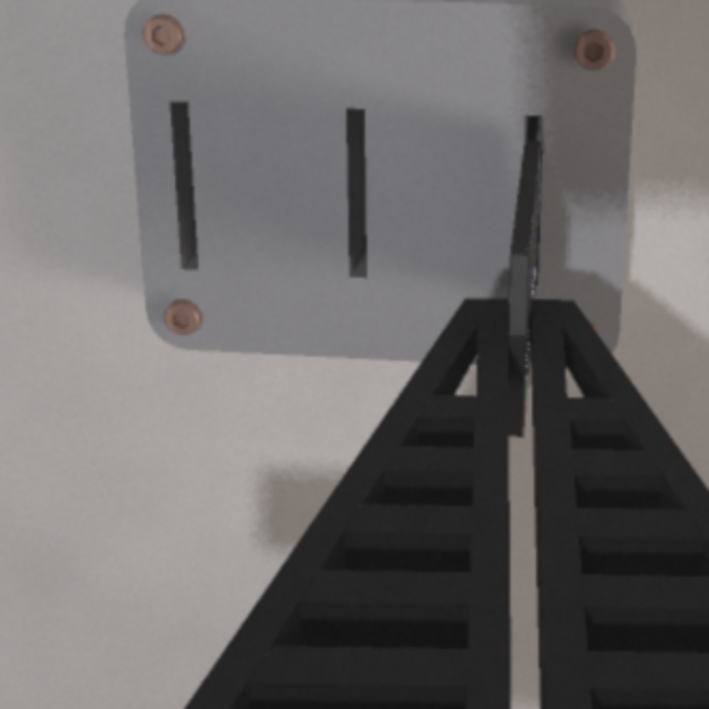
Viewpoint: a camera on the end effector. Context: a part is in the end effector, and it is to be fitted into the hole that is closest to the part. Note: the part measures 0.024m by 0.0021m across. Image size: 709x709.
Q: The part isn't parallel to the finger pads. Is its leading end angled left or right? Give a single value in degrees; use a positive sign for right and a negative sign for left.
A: 4

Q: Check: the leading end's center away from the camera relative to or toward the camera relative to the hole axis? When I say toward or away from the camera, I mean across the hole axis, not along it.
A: away

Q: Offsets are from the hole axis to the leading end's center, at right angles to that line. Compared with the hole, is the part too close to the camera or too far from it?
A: Too far

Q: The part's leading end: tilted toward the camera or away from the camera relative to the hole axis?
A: toward

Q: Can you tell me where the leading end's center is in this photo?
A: x=530, y=222

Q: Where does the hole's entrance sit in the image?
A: x=531, y=202

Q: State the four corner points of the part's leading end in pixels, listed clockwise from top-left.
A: x=524, y=139, x=540, y=140, x=535, y=300, x=520, y=299

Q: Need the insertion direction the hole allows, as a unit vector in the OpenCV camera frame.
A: [0.06, -0.33, 0.94]

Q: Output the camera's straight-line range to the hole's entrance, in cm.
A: 16.7 cm

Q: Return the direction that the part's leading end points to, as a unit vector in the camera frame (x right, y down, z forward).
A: [0.07, -0.42, 0.91]

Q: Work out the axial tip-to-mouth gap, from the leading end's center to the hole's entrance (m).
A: 0.001 m

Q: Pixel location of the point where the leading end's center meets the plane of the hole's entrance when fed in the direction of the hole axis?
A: x=530, y=218
